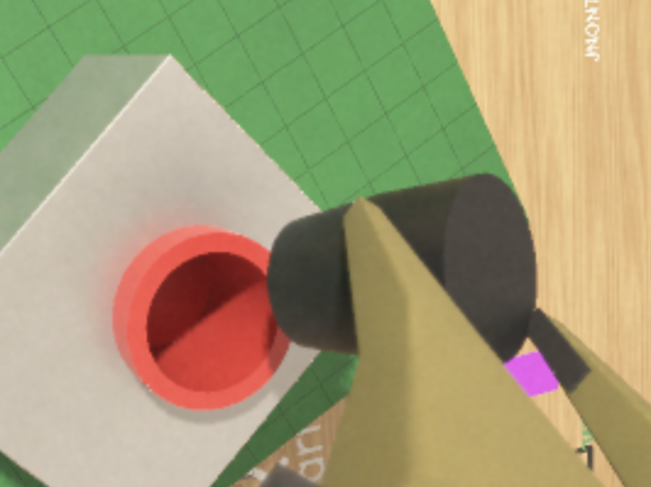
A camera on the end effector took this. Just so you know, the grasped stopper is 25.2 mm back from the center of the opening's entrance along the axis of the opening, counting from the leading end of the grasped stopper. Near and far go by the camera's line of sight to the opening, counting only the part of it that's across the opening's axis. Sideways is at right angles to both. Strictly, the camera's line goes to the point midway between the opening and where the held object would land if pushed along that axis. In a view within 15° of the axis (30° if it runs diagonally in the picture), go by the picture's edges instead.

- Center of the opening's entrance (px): x=214, y=322
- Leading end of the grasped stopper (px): x=308, y=283
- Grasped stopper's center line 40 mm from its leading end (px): x=492, y=269
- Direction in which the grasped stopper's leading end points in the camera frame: [-0.71, 0.06, 0.70]
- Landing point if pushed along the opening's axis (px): x=254, y=261
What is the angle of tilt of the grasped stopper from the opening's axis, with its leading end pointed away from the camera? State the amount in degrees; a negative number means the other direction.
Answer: -18
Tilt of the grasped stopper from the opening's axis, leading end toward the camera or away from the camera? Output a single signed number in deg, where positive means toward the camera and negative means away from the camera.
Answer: 18
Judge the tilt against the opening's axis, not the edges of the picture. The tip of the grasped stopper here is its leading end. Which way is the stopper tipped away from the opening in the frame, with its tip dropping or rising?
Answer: dropping
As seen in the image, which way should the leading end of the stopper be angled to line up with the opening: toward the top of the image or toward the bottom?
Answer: top
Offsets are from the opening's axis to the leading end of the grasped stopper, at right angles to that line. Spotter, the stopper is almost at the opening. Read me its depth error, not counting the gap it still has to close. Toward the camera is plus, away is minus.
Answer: -2 mm
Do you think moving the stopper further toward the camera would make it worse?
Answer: No
